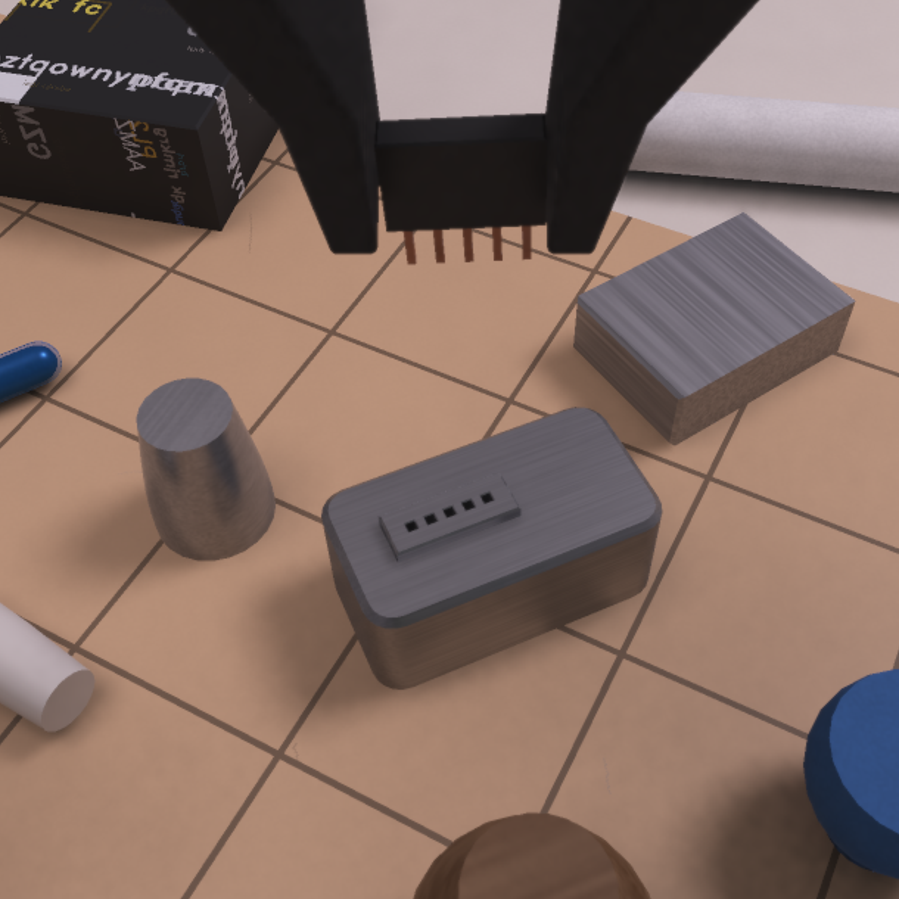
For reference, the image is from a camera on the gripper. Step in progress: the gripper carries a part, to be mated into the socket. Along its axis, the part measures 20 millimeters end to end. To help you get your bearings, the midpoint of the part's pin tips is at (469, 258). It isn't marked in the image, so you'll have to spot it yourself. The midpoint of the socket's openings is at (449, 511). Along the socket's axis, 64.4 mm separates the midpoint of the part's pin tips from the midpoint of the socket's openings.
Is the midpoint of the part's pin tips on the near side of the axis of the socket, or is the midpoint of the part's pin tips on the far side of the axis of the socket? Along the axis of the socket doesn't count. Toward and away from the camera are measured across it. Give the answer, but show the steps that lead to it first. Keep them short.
Leading end at (469, 258), socket at (449, 511)
Gap along the axis ≈ 64.4 mm
Pushed straight in, it lands at (473, 548)
Its miss has a component of 37.5 px to the near side
Scale that way ≈ 4.95 px/mm
Offset = 37.5 / 4.95 = 7.6 mm
Answer: near side
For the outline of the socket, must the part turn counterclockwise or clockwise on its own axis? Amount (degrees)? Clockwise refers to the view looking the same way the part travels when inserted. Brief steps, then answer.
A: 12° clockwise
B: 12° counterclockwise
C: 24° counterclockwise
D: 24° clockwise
Across its leading end, its midline runs from (407, 261) to (531, 256)
Matched to the socket, that would run from (412, 279) to (524, 238)
So it's rolled about 24° clockwise
Answer: C
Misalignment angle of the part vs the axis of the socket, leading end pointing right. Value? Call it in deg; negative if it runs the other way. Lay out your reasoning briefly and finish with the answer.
Leading end at (469, 258)
10 mm back along its center line: (464, 196)
If it were straight, that would be at (468, 194)
The difference has a component of 3.6 px left
At about 8.7 px/mm, that's 3.6 / 8.7 = 0.4 mm
Its top leans asin(0.4 / 10) = 2° that way, so its leading end points right
Answer: 2
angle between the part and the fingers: 20°
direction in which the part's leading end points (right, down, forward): [0.06, 0.58, 0.81]
